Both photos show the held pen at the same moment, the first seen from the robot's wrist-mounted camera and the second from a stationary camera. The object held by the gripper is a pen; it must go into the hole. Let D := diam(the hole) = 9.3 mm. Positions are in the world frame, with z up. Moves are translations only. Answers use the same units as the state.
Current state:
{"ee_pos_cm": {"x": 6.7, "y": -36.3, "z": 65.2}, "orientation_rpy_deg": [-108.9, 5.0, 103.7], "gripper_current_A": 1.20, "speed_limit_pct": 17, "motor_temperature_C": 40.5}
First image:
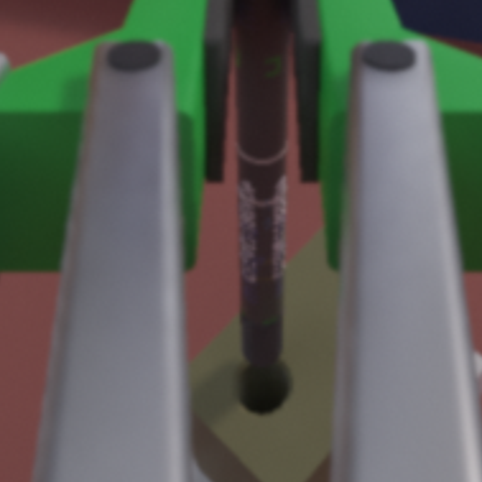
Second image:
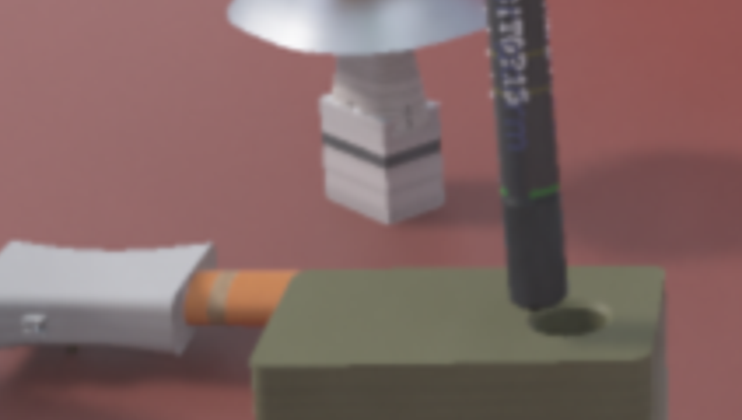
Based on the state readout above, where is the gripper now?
{"x": 6.7, "y": -36.3, "z": 65.2}
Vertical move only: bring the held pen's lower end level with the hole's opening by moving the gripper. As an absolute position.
{"x": 6.7, "y": -36.3, "z": 64.9}
